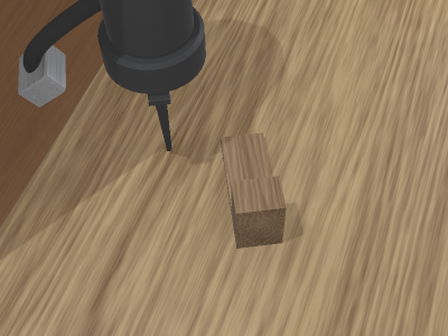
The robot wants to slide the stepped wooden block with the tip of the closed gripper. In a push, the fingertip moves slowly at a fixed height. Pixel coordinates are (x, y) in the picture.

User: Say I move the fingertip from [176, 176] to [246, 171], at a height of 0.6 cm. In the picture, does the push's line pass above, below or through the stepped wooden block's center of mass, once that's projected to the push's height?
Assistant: Above it

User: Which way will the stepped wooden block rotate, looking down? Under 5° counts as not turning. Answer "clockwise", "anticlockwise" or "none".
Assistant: clockwise
